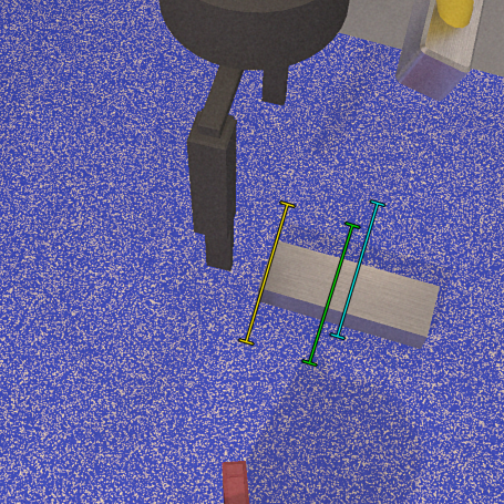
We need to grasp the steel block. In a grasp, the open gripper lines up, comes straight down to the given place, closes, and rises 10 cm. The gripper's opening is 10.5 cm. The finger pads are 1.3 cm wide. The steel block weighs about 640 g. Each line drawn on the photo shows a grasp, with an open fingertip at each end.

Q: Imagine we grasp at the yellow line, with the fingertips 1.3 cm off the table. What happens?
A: It swings in the fingers, since they grip too far from its center of mass.
